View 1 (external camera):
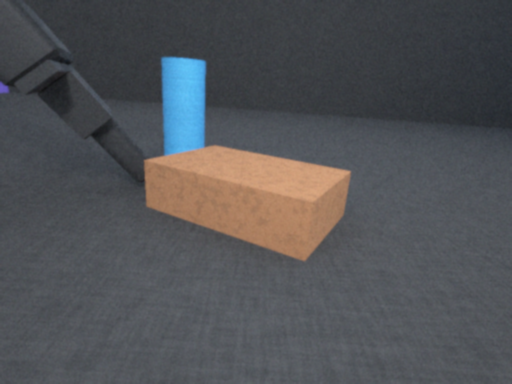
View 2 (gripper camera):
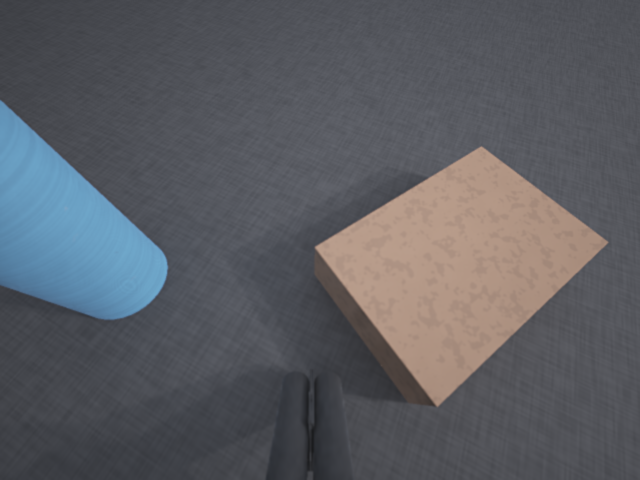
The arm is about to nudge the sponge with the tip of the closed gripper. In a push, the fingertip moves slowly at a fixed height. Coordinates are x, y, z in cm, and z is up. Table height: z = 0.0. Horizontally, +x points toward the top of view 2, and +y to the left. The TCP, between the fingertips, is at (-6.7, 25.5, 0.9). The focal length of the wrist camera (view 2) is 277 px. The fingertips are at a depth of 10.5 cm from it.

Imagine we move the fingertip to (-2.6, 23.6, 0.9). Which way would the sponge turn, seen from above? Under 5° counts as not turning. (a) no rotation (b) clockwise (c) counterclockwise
b

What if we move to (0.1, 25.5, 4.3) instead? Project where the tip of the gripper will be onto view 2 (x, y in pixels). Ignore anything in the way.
(314, 187)

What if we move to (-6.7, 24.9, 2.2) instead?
(329, 388)
